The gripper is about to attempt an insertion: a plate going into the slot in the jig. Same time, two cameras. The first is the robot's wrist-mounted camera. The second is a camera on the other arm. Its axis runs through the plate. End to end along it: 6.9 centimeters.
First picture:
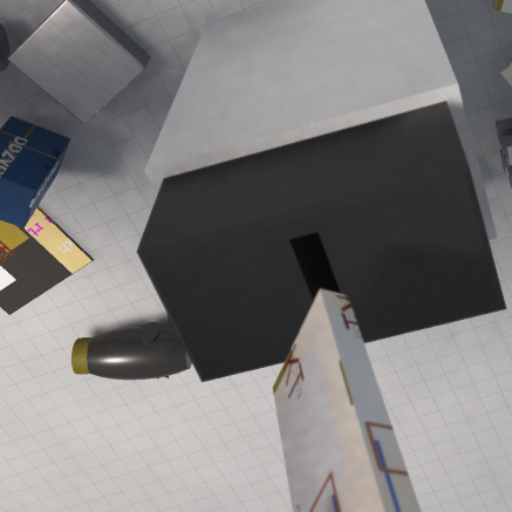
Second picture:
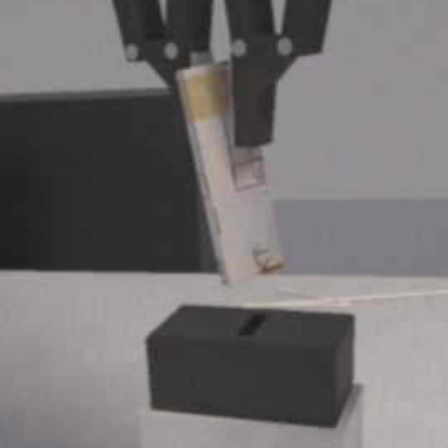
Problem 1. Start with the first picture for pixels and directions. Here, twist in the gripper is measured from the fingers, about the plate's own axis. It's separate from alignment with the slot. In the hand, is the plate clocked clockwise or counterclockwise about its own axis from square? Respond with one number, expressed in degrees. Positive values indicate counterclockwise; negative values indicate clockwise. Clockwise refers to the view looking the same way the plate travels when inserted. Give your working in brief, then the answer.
Across its tip, its midline runs from (295, 338) to (322, 344)
Square in the fingers, that would run from (294, 344) to (324, 338)
So it's rolled about 27° clockwise
=> -27
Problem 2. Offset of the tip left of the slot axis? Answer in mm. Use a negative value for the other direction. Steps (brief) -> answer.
Tip at (309, 341), slot at (320, 280)
Gap along the axis ≈ 18.0 mm
Pushed straight in, it lands at (310, 276)
Its miss has a component of 10.2 px left
Scale that way ≈ 5.07 px/mm
Offset = 10.2 / 5.07 = 2.0 mm
=> 2.0
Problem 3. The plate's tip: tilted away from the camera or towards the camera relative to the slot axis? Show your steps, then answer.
If it were straight, the plate would be seen about 43° from end-on
It's seen about 42° from end-on
Its back end leans 43 - 42 = 1° towards the camera, so its tip points away from the camera
=> Away
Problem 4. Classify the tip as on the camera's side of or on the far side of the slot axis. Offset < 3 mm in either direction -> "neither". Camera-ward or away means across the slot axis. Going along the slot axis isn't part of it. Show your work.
The first picture: tip at (309, 341), slot at (320, 280)
The second picture: tip at (253, 276), slot at (252, 324)
Let g be the gap along the axis, d the offset away from the first picture's camera, and s the offset to the right in the first picture
s ≈ -2.0 mm
In the first picture it looks 10.3 mm out along the axis: 0.62 g + 0.78 d + 0.01 s = 10.3
In the second picture it looks 16.3 mm out along the axis: 0.94 g + 0.28 d + 0.19 s = 16.3
Solving: g = 18.1 mm, d = -1.1 mm
=> neither
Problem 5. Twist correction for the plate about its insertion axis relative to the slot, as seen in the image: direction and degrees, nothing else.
counterclockwise 41°
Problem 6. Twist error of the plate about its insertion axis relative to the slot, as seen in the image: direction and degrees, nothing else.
clockwise 41°
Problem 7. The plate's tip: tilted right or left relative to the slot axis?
Left
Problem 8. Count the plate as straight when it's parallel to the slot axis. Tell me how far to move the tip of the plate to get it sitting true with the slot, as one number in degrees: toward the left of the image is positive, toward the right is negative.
-10°
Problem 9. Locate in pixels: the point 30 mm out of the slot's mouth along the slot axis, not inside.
(320, 400)
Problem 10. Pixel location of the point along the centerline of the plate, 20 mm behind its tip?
(331, 431)
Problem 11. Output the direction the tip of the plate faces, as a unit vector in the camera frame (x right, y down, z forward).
[-0.19, -0.38, 0.91]
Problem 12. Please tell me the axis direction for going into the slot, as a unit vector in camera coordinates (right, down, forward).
[-0.01, -0.41, 0.91]
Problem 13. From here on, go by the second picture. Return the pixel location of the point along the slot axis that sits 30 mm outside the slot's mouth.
(249, 240)
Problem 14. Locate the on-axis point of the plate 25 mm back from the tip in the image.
(238, 203)
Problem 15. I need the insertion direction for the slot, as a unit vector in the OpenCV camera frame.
[0.05, 0.92, 0.40]
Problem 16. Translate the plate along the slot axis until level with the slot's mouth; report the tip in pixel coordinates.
(255, 326)
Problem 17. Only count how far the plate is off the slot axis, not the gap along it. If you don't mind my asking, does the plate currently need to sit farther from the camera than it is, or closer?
farther
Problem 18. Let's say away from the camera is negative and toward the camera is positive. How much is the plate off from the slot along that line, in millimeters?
+2.1 mm
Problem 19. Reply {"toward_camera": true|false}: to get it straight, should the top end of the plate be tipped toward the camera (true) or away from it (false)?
{"toward_camera": true}
